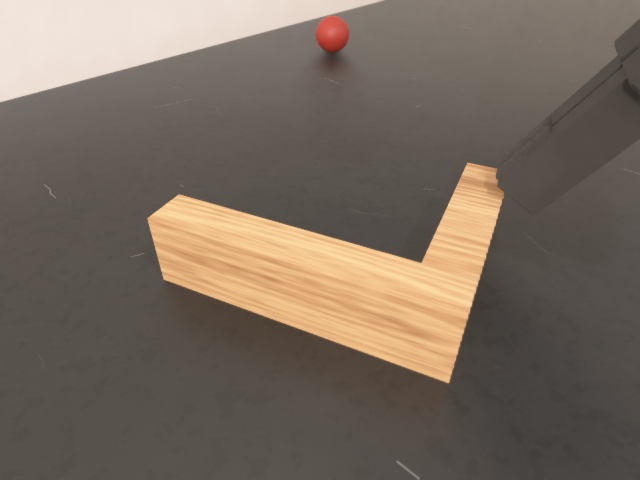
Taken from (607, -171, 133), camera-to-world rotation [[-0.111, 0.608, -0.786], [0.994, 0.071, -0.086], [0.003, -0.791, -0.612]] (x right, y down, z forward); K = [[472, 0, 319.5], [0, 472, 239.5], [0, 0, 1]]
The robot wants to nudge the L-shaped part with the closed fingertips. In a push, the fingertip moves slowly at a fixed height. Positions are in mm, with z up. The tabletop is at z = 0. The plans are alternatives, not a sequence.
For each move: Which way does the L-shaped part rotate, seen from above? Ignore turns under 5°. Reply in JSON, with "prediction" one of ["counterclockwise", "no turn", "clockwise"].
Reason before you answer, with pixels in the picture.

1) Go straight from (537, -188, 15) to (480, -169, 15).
Center of mass: (368, 264)
Path: (284, 421) to (363, 284)
Looking along the push, its line passes 2 mm right of the center of mass.
That leaves almost no lever to turn it.
Answer: {"prediction": "no turn"}

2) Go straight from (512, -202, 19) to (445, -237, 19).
Center of mass: (368, 264)
Path: (251, 339) to (208, 210)
Looking along the push, its line passes 52 mm left of the center of mass.
Pushing on the left turns it clockwise.
Answer: {"prediction": "clockwise"}

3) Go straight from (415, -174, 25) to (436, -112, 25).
Center of mass: (368, 264)
Path: (358, 173) to (505, 206)
Looking along the push, its line passes 48 mm left of the center of mass.
Pushing on the left turns it clockwise.
Answer: {"prediction": "clockwise"}
